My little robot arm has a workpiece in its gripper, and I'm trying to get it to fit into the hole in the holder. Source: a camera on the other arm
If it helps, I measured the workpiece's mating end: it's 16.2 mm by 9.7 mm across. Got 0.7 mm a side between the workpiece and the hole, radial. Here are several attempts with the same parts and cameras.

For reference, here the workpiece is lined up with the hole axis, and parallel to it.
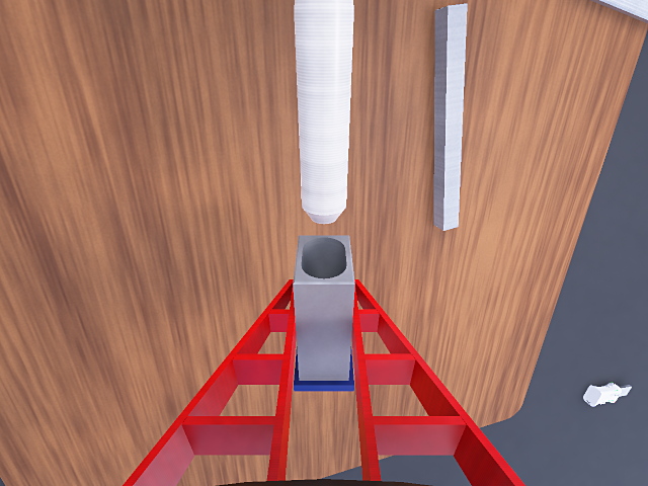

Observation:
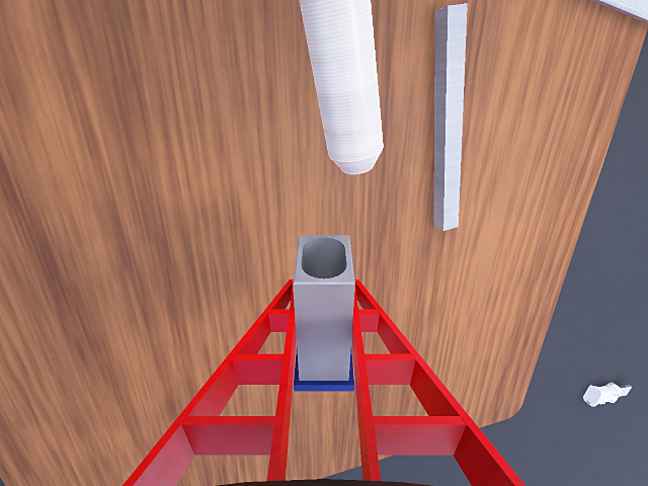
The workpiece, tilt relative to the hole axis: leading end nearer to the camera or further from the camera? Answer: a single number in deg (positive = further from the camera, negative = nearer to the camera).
4

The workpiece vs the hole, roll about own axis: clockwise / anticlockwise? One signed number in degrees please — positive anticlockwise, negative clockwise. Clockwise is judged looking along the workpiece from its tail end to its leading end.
0

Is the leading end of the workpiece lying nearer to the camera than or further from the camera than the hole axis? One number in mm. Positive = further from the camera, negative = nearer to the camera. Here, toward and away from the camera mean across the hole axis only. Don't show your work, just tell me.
-6.8

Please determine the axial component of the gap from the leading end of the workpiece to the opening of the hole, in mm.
27.1 mm

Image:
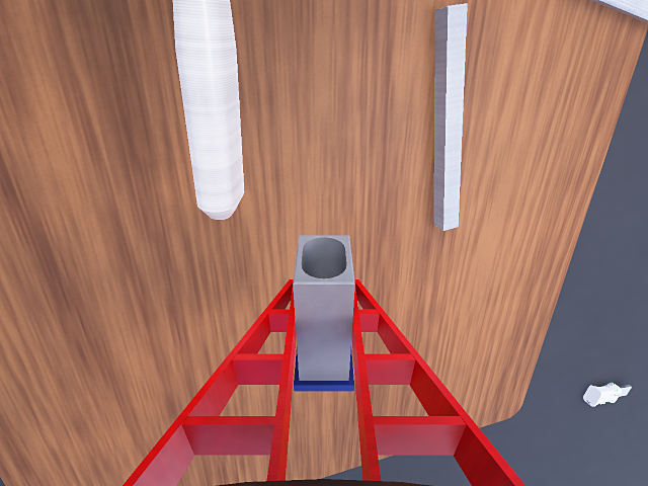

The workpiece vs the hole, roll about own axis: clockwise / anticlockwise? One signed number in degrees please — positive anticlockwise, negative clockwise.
-6

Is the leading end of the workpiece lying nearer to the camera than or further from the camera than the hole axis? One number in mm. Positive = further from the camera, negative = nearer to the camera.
16.4

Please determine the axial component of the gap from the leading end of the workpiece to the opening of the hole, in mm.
6.5 mm

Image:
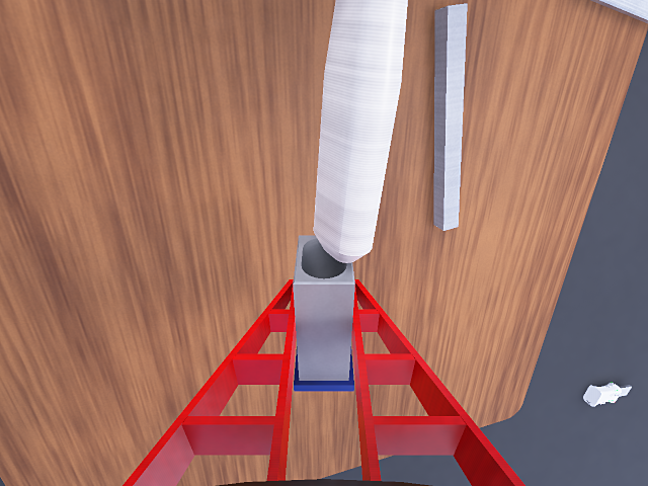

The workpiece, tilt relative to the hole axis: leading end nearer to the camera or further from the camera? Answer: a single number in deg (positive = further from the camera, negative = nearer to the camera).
-2

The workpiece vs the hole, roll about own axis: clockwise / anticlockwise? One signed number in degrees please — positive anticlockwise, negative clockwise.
36

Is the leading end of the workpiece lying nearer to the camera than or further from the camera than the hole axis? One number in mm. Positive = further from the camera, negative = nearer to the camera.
-2.2

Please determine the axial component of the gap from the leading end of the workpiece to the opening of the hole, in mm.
3.0 mm

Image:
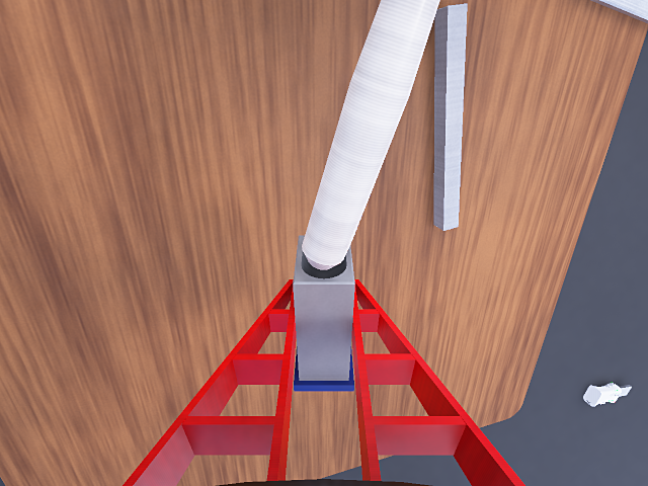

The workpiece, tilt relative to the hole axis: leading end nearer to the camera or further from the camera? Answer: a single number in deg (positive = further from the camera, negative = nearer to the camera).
2

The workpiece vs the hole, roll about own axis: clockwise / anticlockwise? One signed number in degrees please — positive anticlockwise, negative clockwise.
-18

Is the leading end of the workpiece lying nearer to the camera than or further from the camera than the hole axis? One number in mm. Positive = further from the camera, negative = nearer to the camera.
-4.7

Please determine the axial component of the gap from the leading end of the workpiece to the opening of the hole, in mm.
3.1 mm

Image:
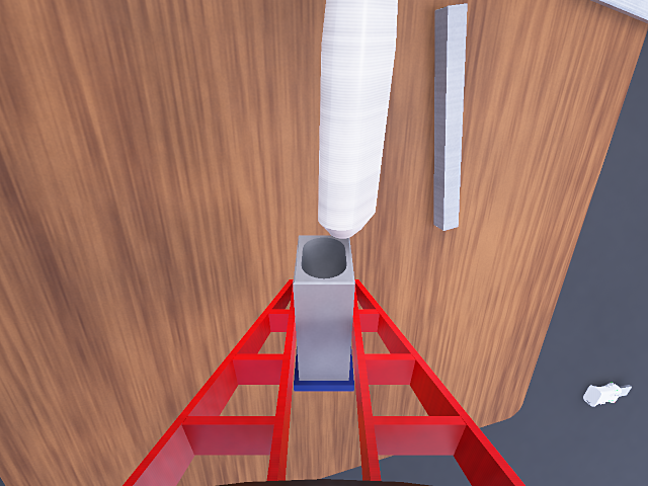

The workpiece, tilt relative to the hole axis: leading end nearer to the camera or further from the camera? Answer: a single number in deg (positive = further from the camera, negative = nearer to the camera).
0

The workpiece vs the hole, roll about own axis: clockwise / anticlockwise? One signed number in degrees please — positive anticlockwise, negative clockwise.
-38

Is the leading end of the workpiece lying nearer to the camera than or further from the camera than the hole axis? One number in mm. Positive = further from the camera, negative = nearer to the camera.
0.7

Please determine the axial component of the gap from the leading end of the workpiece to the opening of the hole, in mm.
7.8 mm

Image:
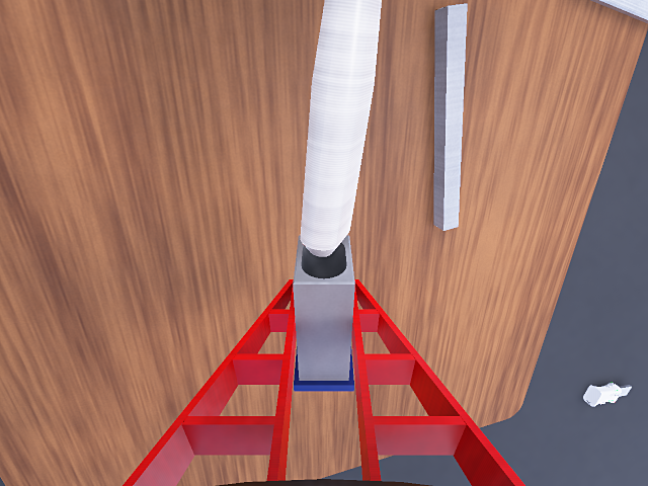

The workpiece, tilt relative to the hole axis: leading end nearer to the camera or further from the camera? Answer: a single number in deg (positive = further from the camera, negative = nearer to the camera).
0

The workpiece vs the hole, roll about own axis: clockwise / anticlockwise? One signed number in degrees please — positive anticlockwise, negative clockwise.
-24

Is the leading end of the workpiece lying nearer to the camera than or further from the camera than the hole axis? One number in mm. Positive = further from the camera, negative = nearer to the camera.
2.0

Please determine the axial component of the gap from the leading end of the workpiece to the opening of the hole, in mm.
1.7 mm

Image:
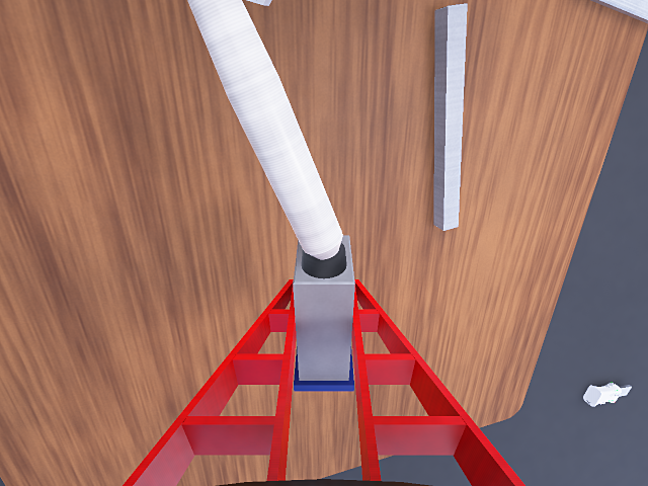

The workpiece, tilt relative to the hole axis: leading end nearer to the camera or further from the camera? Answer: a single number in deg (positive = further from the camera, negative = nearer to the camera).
0

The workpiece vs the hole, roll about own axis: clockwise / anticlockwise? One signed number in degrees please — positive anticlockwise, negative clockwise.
12

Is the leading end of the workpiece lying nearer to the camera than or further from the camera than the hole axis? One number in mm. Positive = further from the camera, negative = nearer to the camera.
-1.8

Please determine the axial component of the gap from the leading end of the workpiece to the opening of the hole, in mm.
3.9 mm
